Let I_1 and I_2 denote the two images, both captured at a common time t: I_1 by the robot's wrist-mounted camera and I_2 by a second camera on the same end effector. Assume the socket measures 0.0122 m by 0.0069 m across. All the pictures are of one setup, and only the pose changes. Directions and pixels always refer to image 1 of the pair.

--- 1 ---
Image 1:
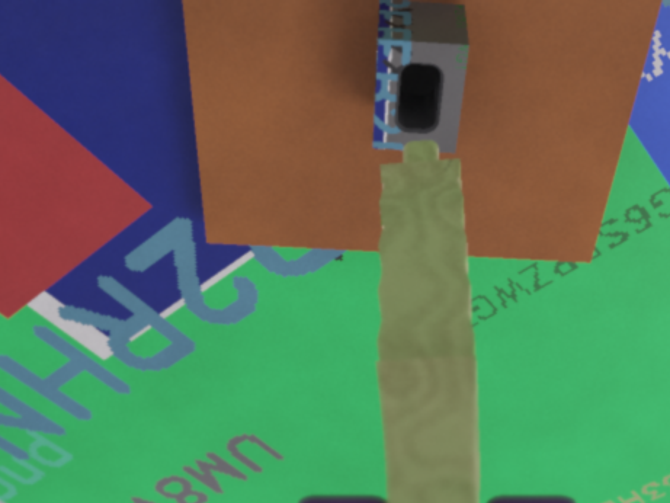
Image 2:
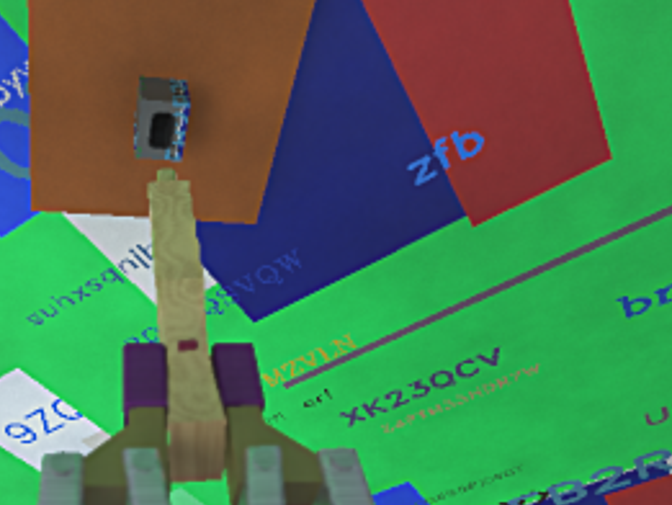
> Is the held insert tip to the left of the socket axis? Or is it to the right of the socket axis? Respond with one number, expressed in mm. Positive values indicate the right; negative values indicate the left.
+0.2
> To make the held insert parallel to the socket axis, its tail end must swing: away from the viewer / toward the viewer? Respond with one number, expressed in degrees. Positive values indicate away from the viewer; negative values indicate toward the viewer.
0
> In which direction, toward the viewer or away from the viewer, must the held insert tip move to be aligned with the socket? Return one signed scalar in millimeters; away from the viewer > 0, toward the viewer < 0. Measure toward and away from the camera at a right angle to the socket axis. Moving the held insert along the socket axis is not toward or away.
+2.3
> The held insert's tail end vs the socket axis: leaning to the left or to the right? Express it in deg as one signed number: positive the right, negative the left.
0
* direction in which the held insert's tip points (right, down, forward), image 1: [0.00, -0.75, 0.66]

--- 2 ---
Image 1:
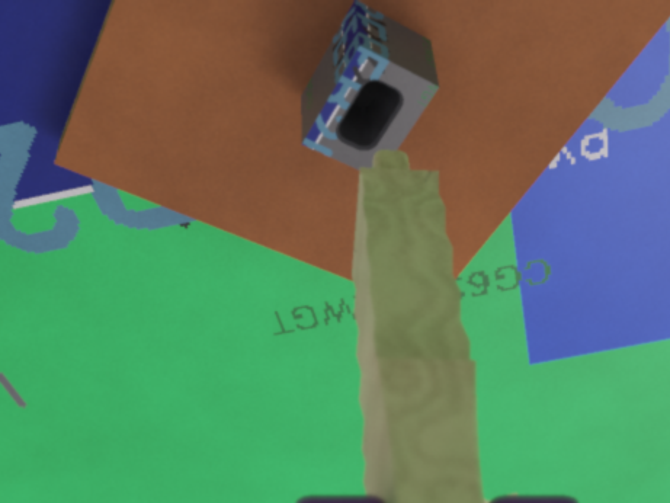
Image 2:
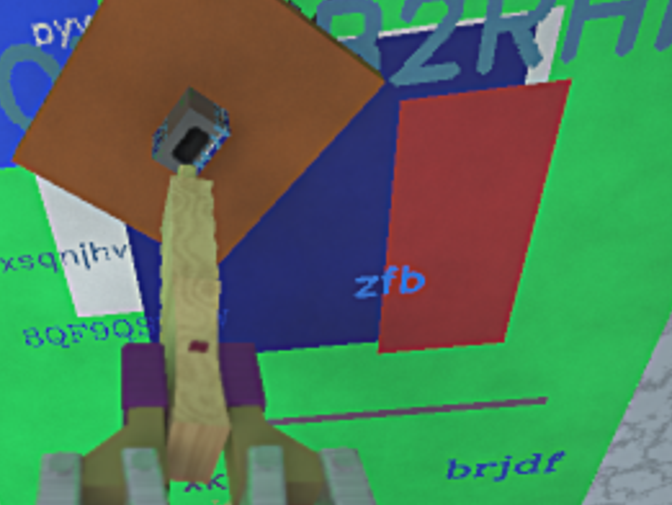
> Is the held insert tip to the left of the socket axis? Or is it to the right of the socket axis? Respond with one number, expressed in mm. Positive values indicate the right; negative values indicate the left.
+2.0
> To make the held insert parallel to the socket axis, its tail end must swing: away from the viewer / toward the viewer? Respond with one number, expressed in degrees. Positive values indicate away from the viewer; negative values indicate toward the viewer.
+4
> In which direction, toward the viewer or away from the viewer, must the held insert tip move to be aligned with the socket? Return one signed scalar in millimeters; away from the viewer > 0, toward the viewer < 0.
+0.5
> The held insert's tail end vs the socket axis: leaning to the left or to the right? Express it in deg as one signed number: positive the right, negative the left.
0
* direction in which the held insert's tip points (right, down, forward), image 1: [-0.07, -0.73, 0.68]

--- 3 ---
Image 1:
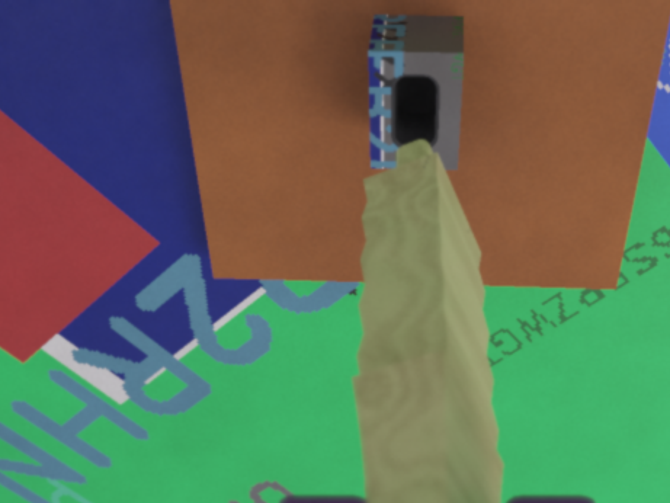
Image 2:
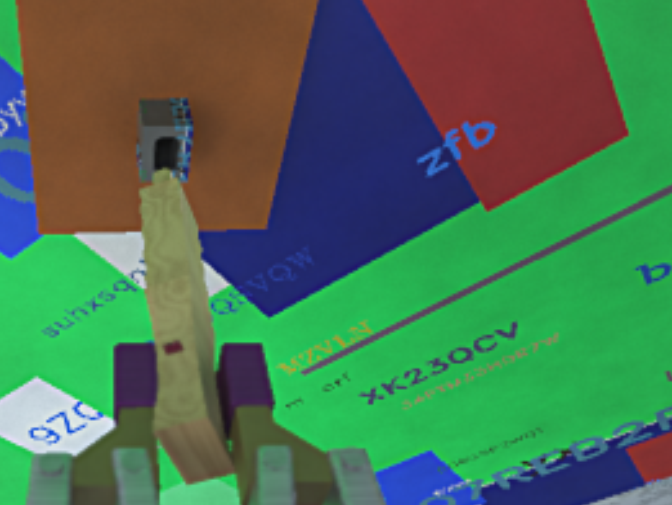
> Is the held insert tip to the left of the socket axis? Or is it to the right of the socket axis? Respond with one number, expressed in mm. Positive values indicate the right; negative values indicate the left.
+1.7
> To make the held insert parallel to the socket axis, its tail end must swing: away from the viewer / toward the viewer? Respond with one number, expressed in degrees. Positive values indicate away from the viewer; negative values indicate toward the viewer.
-4
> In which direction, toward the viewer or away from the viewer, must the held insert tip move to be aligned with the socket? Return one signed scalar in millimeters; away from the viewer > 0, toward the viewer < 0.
-1.4
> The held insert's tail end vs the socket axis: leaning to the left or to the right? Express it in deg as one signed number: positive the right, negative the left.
+3
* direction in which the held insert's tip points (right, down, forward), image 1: [0.00, -0.75, 0.66]

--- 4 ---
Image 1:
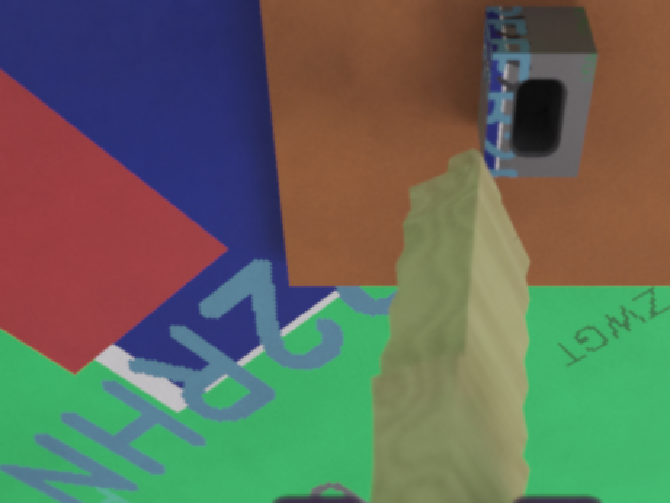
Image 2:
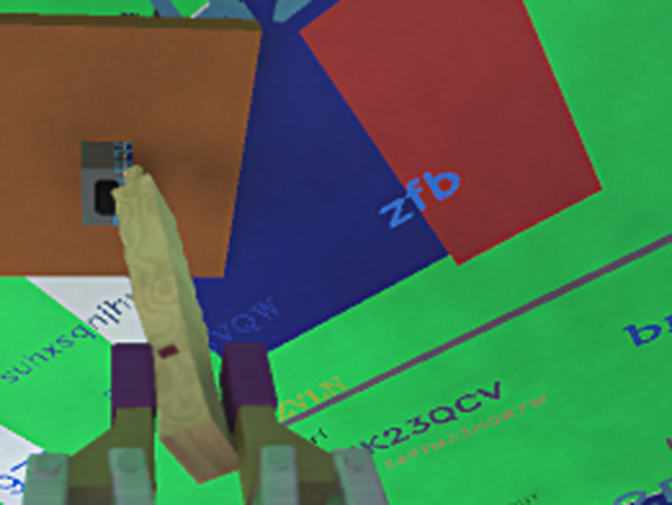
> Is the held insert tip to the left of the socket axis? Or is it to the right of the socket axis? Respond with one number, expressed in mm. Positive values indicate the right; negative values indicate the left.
-10.6
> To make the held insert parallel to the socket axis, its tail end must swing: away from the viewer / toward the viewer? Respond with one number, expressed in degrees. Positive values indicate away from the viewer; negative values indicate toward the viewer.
+2
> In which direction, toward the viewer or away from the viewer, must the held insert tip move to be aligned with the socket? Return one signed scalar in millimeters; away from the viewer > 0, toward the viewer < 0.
-6.5
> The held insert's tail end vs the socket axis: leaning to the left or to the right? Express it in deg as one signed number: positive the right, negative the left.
-6
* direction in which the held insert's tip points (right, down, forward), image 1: [0.11, -0.73, 0.67]

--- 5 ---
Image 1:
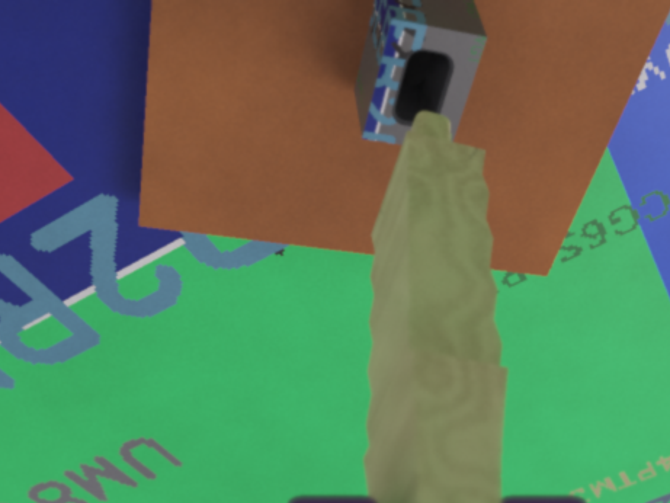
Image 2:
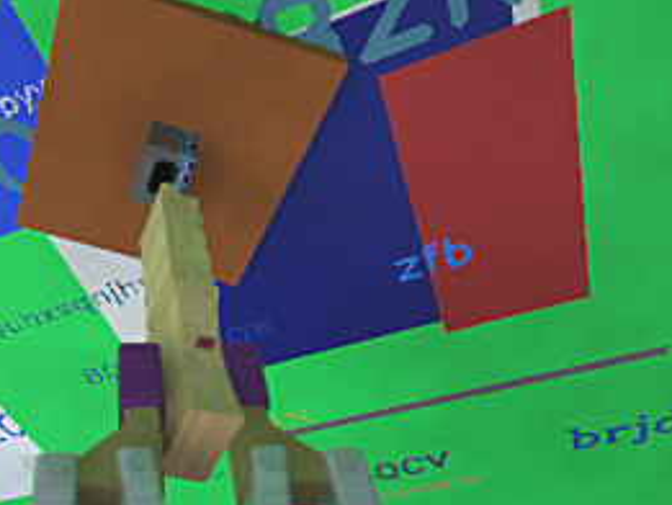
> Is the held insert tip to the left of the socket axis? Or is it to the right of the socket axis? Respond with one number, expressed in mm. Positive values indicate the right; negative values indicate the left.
-1.6
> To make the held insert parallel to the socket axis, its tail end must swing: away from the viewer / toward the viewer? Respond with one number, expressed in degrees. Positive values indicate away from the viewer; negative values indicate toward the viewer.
-1
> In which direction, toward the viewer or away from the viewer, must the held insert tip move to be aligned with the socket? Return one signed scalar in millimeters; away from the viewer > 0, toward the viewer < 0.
-0.9
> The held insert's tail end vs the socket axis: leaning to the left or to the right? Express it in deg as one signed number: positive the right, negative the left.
-7
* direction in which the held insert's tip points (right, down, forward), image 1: [0.00, -0.80, 0.60]
